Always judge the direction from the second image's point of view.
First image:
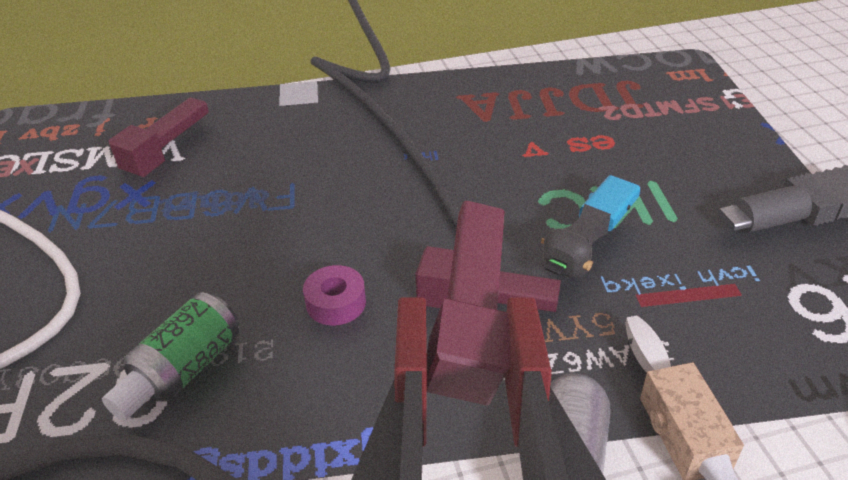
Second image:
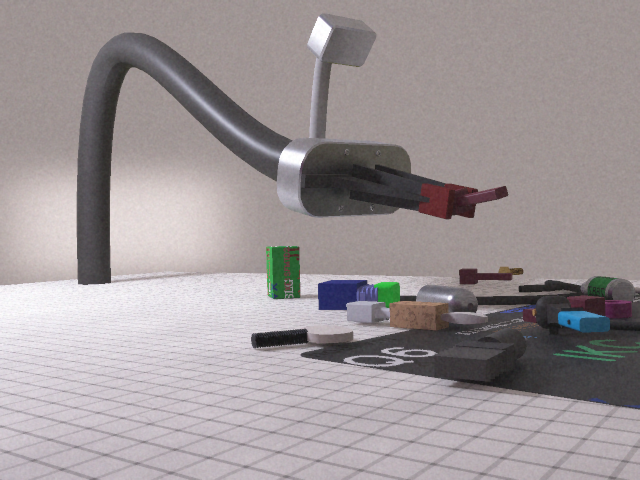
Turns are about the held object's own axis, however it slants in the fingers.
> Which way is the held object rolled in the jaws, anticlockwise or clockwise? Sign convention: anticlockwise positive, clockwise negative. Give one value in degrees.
12
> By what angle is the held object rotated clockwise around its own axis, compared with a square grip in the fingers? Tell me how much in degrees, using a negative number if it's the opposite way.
-12
